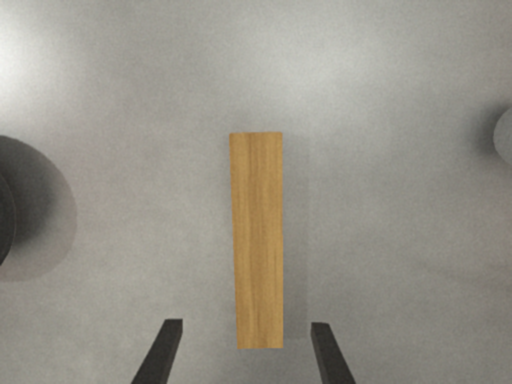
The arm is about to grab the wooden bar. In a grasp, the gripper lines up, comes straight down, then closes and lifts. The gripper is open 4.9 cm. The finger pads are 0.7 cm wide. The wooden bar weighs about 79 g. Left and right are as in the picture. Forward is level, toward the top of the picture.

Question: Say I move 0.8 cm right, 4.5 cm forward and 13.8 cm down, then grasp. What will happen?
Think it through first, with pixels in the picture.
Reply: Open fingertips: [227, 159] and [293, 161]
Their height above the table: 0.7 cm
Way in: clear.
The fingers overlap it by 1.4 cm from their tips.
Width at the pads: 3.6 cm
Once gripped, the pads press on it head-on.
Weight: about 79 g
Center of mass: [257, 243], 6.4 cm horizontally from the middle of where it's gripped
The pads can hold that.
Answer: It's held firmly, and lifts cleanly.

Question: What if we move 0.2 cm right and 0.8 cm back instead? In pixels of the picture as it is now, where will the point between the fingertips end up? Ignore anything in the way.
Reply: [251, 343]
